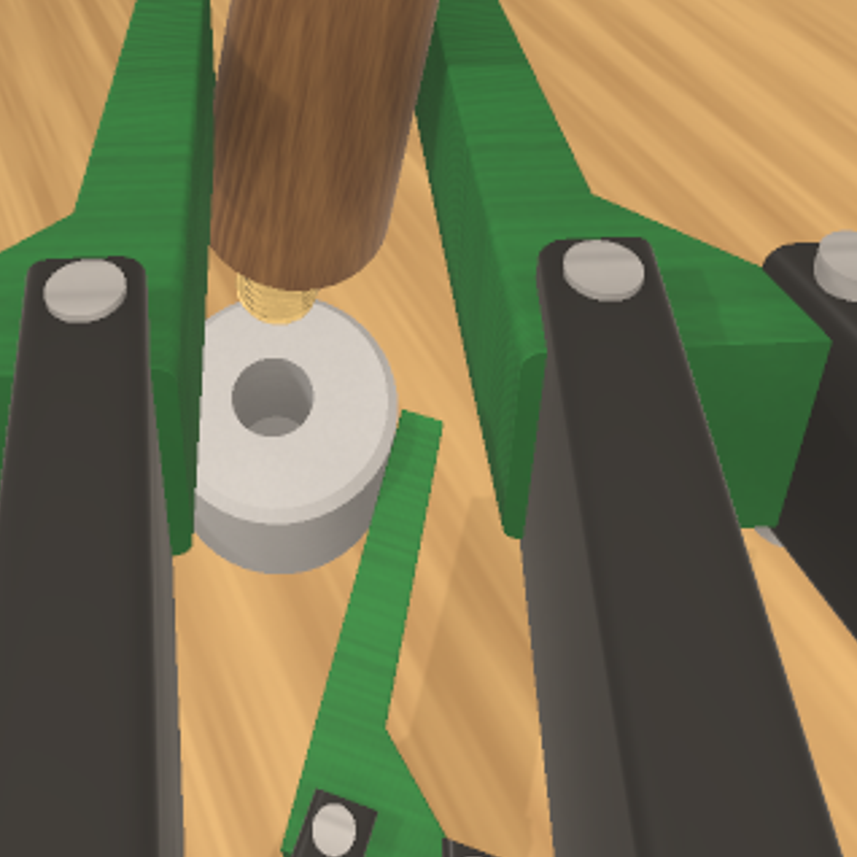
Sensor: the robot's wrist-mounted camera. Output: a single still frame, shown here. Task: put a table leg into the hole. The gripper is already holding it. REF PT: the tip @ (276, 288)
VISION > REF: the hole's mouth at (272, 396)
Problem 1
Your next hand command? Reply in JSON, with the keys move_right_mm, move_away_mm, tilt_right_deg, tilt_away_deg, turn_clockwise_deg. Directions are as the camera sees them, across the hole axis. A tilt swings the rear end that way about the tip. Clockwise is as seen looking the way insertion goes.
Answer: {"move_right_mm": -1.1, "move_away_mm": -4.7, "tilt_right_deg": -7, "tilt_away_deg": 1, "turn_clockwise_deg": 0}
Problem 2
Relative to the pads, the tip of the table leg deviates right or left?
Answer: Left
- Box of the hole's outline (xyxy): [231, 357, 313, 436]
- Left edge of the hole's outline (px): (231, 399)
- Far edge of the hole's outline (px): (271, 357)
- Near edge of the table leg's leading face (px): (278, 325)
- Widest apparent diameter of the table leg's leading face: 80 px
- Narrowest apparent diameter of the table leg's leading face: 73 px
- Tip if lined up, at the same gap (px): (268, 324)
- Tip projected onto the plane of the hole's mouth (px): (279, 361)
